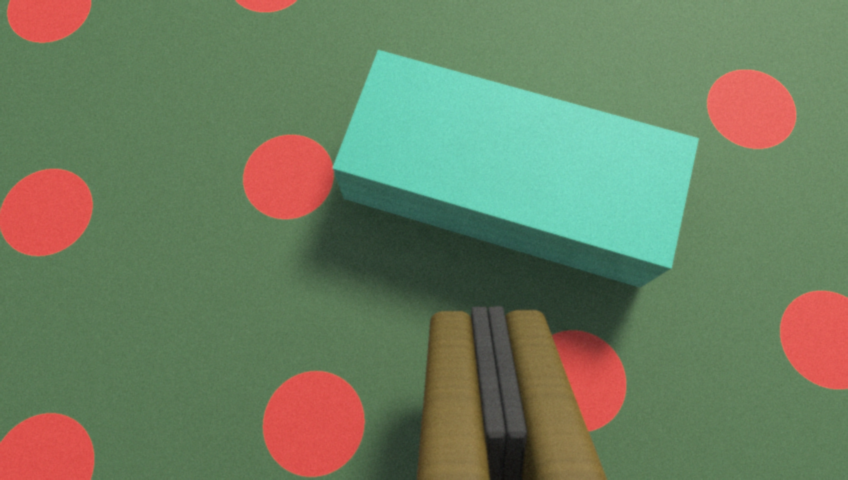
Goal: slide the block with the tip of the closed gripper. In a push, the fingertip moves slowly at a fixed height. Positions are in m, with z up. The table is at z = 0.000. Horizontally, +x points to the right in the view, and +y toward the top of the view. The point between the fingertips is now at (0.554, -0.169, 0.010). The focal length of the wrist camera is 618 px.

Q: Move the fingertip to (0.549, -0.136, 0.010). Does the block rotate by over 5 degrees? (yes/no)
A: yes
